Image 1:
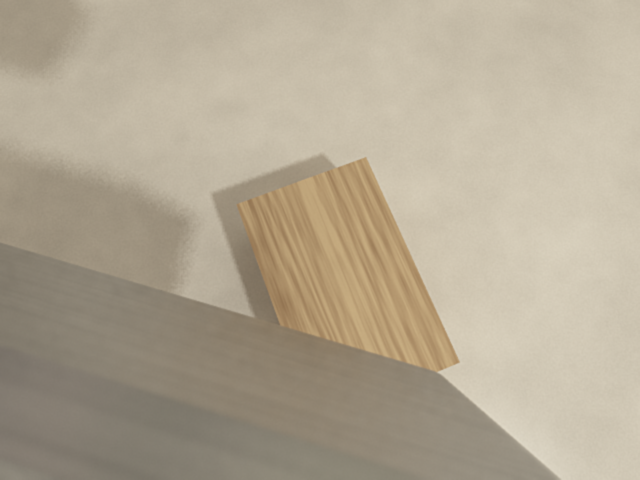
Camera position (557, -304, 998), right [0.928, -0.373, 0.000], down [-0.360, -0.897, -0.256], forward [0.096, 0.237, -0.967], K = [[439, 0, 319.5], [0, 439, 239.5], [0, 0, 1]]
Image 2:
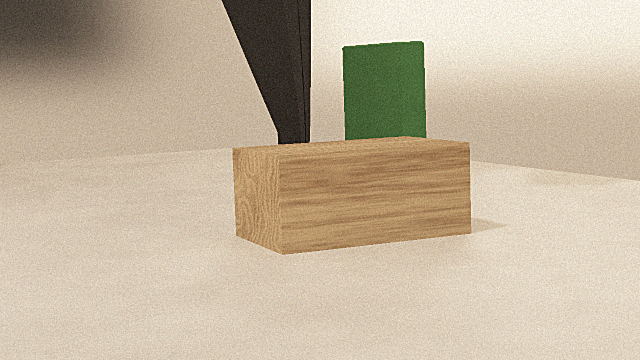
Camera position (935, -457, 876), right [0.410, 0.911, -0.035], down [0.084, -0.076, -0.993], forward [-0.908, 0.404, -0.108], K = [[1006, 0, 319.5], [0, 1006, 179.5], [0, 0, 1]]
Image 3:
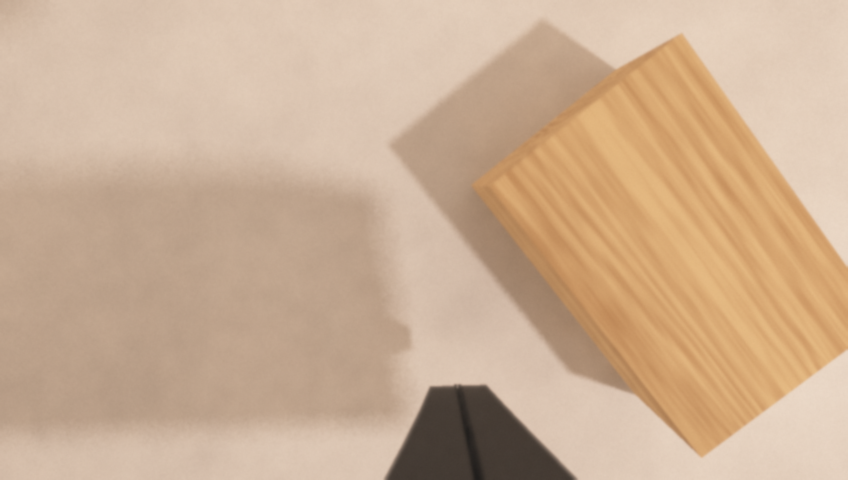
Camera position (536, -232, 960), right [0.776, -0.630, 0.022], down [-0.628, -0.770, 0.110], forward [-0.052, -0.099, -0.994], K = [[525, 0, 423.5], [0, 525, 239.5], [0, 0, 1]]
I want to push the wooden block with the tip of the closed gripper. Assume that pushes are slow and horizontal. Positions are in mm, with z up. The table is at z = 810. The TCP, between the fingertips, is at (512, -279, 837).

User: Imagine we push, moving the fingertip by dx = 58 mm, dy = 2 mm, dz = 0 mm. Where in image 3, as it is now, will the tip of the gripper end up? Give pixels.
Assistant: (641, 236)

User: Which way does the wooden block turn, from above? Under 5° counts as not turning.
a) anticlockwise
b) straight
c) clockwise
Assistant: c
